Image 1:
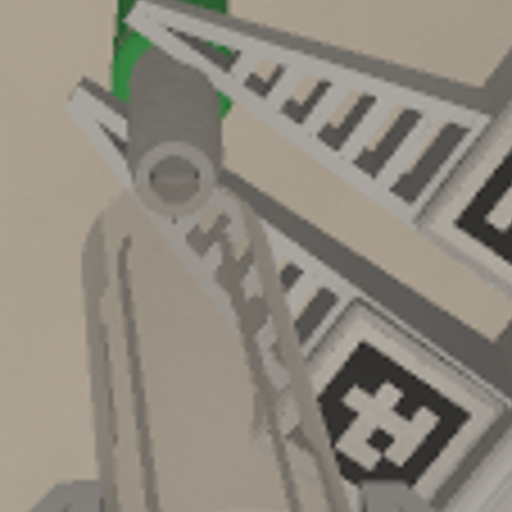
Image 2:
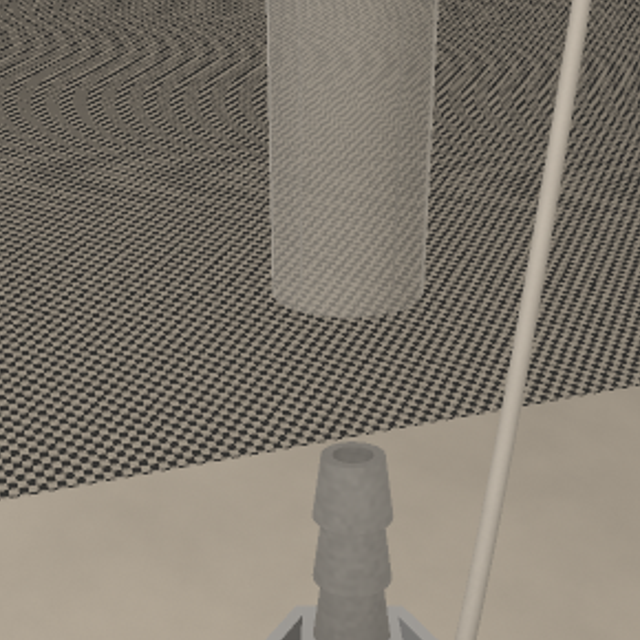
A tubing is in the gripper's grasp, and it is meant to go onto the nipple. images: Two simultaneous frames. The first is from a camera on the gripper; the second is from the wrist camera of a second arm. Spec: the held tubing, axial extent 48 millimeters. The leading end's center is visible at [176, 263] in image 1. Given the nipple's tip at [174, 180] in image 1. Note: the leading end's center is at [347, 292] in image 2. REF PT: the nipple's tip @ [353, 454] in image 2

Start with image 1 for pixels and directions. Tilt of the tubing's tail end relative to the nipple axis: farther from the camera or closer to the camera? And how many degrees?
Farther, 2°
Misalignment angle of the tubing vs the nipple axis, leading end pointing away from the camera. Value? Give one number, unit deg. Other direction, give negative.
-2
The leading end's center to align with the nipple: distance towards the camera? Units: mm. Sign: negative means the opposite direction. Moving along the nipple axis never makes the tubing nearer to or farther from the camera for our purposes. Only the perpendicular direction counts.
1
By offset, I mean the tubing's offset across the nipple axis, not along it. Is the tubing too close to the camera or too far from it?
Too far
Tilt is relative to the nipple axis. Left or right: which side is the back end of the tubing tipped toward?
Right
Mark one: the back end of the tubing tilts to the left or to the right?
right
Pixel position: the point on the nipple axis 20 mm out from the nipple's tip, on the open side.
[176, 267]
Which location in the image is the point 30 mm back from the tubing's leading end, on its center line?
[212, 458]
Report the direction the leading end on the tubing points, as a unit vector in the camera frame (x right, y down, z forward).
[0.03, -0.32, 0.95]
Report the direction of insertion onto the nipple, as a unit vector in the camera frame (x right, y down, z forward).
[0.10, -0.28, 0.95]
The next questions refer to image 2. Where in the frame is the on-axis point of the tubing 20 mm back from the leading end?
[350, 70]
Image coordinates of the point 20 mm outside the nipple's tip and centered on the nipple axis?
[354, 259]
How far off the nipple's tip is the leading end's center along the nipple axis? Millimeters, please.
17 mm
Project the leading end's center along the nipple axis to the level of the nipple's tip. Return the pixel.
[346, 456]
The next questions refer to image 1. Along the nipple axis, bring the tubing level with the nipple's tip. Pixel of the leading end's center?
[175, 189]
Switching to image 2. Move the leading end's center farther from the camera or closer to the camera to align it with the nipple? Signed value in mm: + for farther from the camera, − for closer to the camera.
1
